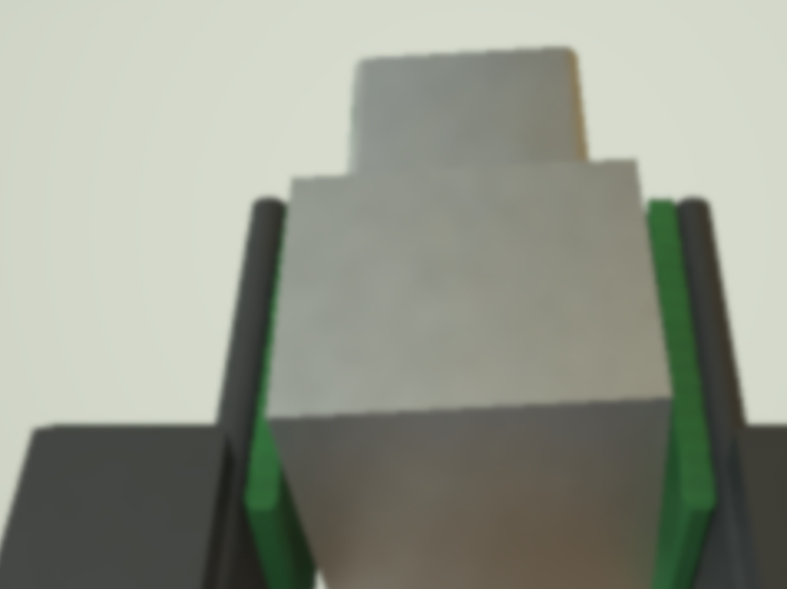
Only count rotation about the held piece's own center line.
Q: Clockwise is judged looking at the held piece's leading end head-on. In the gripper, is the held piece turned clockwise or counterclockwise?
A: Clockwise
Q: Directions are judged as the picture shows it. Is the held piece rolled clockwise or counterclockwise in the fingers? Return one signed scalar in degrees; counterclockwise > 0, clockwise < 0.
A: 3
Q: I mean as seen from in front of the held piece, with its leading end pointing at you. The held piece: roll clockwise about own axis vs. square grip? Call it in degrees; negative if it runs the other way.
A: 3
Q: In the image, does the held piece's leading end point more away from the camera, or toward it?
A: Away
